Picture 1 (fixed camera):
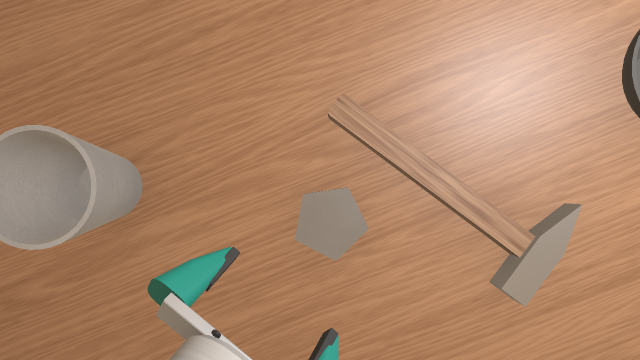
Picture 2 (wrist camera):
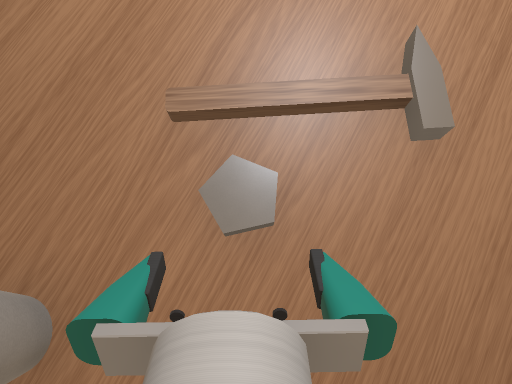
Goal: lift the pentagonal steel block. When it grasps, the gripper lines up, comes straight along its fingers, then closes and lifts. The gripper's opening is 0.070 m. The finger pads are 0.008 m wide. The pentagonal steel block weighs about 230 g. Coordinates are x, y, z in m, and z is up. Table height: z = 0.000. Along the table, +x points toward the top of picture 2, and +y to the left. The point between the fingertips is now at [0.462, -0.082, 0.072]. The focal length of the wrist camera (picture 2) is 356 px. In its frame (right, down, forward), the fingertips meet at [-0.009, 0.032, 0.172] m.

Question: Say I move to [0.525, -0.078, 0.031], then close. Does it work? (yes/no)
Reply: no

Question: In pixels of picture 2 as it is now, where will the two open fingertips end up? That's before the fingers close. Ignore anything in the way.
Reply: [181, 166] and [290, 164]

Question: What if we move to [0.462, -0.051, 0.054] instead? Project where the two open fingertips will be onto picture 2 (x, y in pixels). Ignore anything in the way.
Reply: [116, 262] and [247, 260]

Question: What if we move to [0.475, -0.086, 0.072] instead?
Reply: [175, 233] and [317, 230]

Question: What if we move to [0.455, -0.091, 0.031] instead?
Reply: [198, 277] and [316, 275]

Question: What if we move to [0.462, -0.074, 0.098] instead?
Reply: [130, 255] and [298, 252]

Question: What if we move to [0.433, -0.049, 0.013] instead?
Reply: [133, 315] and [245, 313]

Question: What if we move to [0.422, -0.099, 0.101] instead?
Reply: [184, 362] and [370, 358]

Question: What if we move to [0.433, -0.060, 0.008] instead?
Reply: [154, 314] and [263, 312]

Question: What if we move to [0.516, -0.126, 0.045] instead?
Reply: [257, 171] and [373, 169]
